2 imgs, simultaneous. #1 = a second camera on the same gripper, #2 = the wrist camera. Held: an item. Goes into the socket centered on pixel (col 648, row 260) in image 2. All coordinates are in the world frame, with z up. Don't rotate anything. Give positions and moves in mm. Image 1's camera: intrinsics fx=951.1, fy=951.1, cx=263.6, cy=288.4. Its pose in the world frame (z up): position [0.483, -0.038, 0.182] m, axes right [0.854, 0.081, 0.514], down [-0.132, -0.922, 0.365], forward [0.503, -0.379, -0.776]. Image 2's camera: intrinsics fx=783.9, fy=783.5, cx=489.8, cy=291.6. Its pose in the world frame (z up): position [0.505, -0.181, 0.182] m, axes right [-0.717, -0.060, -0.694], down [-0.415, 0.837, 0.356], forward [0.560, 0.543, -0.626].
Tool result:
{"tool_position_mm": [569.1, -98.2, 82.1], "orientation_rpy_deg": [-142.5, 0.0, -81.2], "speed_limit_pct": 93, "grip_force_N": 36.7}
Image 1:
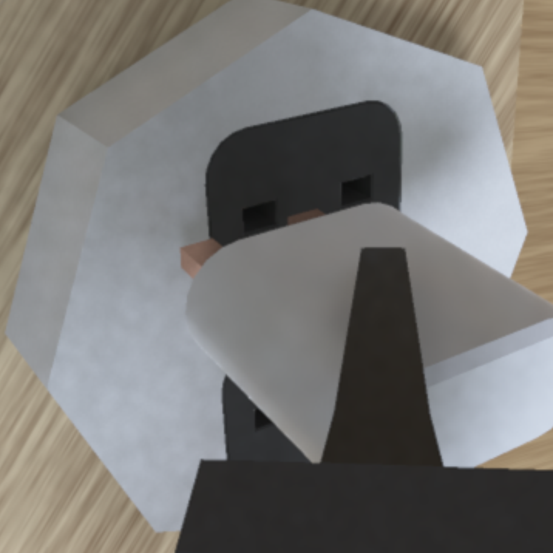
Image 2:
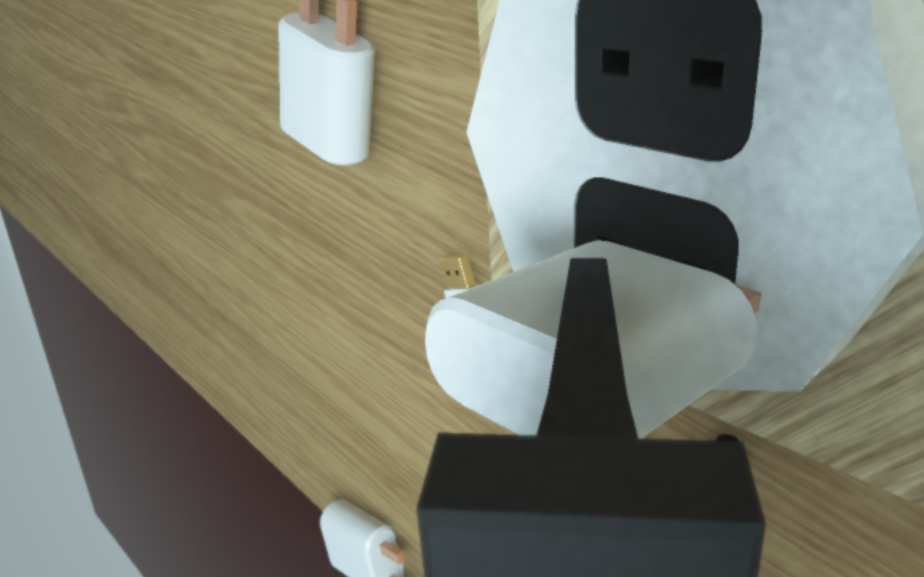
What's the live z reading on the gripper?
82.1
